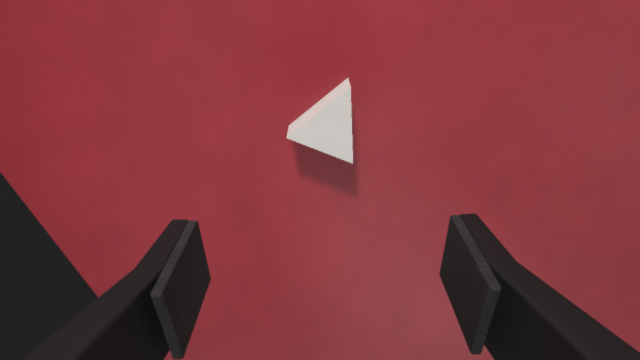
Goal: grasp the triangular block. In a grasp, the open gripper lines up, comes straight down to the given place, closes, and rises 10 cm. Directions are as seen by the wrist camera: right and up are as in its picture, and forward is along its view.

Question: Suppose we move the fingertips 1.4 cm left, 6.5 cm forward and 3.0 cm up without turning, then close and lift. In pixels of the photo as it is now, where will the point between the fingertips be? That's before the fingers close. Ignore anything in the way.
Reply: [290, 151]

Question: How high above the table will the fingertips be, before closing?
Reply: 1.8 cm

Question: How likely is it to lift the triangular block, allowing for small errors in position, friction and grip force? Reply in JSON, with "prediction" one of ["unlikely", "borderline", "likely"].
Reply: {"prediction": "unlikely"}

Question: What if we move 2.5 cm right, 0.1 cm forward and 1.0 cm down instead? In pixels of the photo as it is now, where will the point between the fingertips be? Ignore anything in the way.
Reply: [419, 286]

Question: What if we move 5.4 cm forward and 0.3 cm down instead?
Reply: [322, 230]

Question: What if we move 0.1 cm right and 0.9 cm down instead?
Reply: [326, 280]
